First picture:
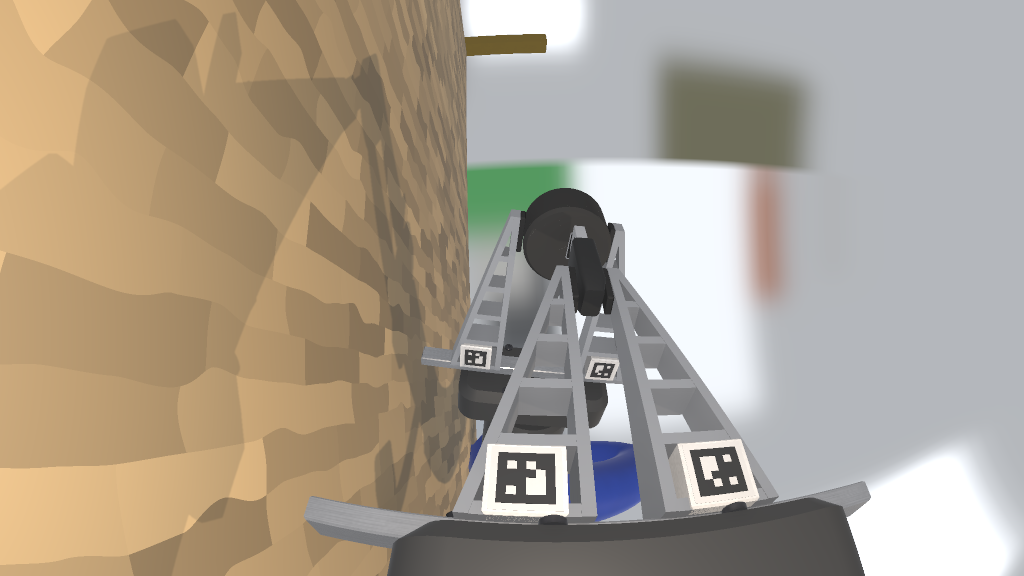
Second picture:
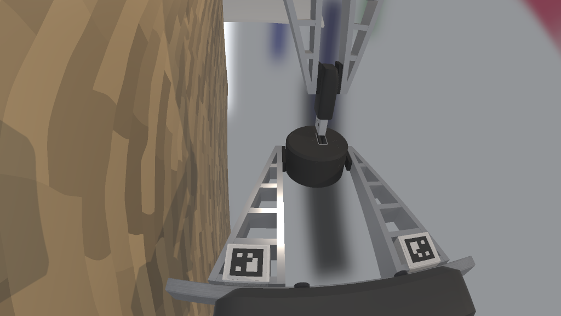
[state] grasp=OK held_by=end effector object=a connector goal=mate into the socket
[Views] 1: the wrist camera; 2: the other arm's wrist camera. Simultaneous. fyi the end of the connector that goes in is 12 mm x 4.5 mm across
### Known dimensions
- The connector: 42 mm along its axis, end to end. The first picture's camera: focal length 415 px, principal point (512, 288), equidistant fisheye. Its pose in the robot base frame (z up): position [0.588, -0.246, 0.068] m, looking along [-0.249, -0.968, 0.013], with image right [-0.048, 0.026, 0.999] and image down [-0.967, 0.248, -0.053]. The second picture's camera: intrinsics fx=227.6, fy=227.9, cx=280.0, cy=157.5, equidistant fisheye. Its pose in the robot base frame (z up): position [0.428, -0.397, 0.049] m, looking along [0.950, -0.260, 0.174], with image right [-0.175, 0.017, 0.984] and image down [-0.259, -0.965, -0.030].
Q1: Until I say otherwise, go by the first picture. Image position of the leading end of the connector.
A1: (577, 237)

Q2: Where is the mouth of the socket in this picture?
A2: (574, 246)

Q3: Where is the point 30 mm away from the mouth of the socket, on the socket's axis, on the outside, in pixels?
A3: (581, 287)

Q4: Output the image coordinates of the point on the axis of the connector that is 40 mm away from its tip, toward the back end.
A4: (591, 299)

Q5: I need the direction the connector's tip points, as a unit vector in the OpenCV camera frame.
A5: [0.00, -0.62, 0.78]

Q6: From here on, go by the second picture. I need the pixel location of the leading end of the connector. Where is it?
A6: (319, 130)

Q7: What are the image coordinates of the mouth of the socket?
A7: (321, 138)

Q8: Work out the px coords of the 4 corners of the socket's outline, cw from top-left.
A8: (316, 133), (323, 133), (327, 144), (318, 144)

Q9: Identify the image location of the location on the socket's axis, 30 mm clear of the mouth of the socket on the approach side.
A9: (326, 93)

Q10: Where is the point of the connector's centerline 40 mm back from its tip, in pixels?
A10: (329, 70)

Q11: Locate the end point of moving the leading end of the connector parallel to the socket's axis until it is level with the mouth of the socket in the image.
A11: (319, 133)

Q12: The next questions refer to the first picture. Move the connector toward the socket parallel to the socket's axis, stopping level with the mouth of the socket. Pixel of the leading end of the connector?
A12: (576, 234)

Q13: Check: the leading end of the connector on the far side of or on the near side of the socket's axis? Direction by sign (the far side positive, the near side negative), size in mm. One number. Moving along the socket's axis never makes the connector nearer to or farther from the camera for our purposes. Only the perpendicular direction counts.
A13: -5.5

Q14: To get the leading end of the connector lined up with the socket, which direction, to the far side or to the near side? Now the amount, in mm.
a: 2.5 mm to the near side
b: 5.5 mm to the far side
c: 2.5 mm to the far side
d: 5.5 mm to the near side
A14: b

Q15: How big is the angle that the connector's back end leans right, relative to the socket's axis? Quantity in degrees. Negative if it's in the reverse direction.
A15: 1

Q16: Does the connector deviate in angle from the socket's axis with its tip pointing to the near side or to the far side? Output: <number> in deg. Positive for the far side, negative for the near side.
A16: -3

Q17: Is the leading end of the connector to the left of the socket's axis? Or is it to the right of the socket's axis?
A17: right

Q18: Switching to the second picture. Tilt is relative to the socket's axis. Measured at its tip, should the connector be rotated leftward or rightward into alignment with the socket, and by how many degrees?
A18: Rightward, 3°

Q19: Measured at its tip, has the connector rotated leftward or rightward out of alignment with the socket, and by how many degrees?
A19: Leftward, 3°

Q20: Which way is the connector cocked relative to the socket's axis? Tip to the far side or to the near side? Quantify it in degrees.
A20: far side, 1 deg

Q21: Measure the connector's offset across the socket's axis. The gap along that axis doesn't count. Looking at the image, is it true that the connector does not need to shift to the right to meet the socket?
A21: No

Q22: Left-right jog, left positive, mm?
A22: -1.6 mm
